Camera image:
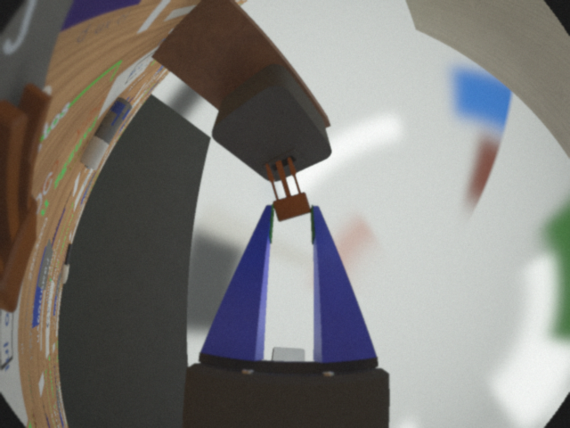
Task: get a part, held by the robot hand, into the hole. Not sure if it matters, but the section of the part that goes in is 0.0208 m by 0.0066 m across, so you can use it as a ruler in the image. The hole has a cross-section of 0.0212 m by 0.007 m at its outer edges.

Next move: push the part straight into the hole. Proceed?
Not yet. Swing the part's tail end 13.5° left and 27.3° towards the camera, pivoting on its tip. Roll it 28.2° counterclockwise, as seen from its tail end. Move the part 3.5 mm right and 5.6 mm away from the camera. Then push it straight in.
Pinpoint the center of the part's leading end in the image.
(278, 162)
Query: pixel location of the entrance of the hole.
(282, 163)
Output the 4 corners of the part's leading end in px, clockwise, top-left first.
(265, 164), (290, 157), (290, 159), (266, 166)
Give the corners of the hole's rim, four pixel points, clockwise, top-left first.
(269, 166), (292, 155), (297, 160), (274, 171)
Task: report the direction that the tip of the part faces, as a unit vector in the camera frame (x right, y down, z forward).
[-0.29, -0.96, 0.03]
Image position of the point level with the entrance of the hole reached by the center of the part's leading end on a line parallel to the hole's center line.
(278, 158)
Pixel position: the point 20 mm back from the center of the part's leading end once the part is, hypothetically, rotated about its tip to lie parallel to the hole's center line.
(279, 183)
